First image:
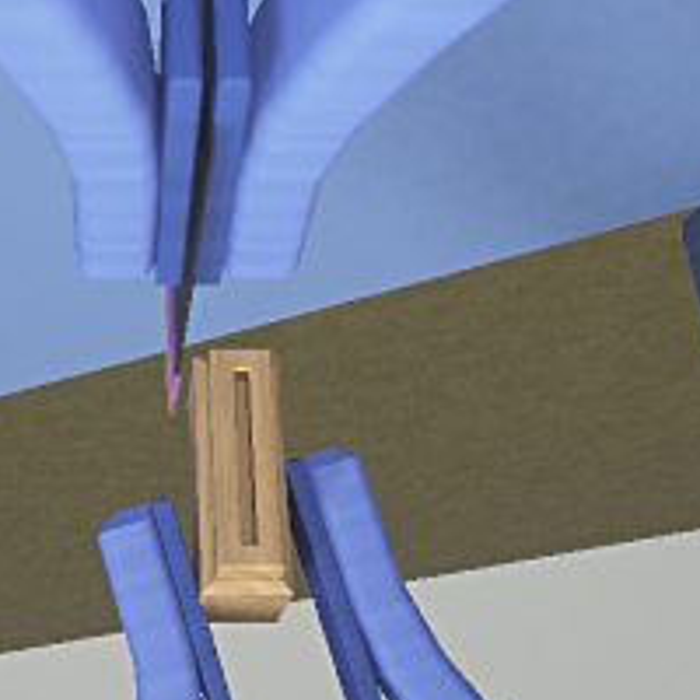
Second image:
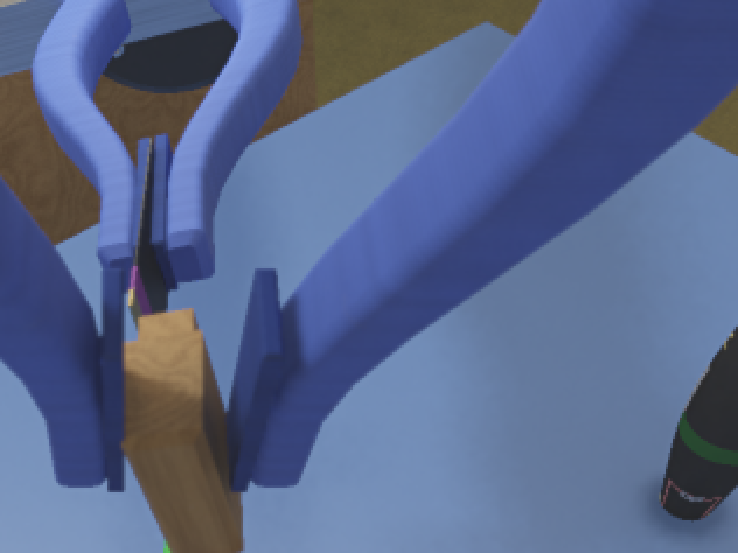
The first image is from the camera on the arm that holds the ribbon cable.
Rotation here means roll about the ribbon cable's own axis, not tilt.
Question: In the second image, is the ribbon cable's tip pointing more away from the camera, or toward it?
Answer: Toward
